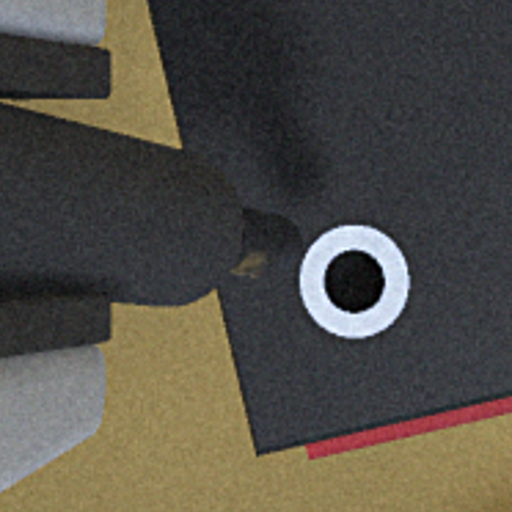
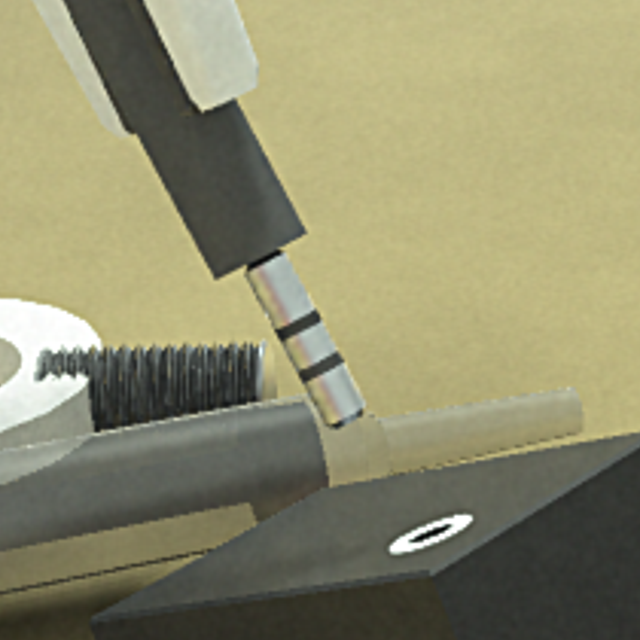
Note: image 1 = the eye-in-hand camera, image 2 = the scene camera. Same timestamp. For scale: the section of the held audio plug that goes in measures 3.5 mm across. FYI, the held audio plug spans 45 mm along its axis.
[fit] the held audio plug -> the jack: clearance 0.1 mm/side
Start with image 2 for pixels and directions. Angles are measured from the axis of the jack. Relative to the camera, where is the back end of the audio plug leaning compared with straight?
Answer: Away from the camera
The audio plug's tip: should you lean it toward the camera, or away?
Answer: away
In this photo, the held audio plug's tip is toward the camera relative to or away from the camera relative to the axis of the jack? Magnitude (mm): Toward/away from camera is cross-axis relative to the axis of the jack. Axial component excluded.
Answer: Away, 1.4 mm
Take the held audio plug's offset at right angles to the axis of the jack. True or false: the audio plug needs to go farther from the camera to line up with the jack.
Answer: False
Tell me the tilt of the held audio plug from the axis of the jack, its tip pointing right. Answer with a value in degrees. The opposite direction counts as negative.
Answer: 6
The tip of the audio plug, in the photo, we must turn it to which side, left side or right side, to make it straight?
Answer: left
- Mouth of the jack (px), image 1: (354, 281)
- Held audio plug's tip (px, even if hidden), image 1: (276, 247)
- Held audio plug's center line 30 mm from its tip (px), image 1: (9, 199)
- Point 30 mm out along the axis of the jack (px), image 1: (178, 312)
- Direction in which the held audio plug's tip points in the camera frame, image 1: [0.28, 0.09, 0.95]
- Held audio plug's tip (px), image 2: (349, 421)
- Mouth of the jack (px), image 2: (430, 534)
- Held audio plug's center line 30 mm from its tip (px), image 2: (158, 64)
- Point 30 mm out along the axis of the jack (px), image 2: (281, 164)
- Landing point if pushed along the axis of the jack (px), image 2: (398, 543)
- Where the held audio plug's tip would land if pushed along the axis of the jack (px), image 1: (328, 241)
